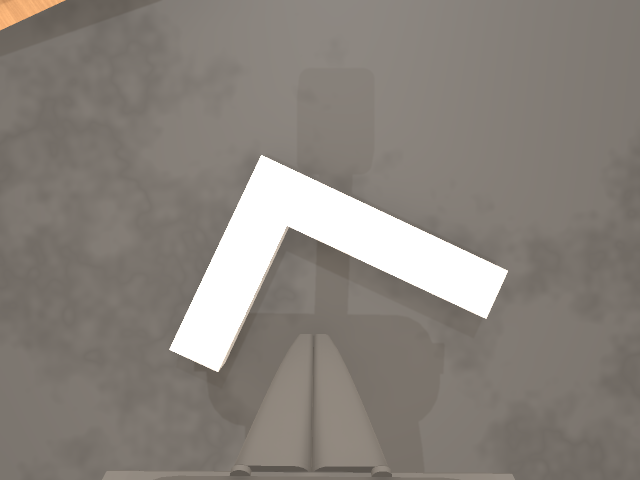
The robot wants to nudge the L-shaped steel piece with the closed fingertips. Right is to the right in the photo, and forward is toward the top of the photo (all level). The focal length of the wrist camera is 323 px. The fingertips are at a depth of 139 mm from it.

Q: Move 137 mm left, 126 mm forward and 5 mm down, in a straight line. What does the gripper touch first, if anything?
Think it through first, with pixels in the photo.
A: Path of the gripper's tip: (313, 339) to (4, 52)
Height above the table: 7 mm to 2 mm
After 25 mm, a finger hits the L-shaped steel piece at (250, 300).
Answer: The L-shaped steel piece

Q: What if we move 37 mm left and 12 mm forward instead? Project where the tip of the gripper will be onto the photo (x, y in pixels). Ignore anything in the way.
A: (227, 310)

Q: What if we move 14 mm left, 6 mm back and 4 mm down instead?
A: (281, 350)
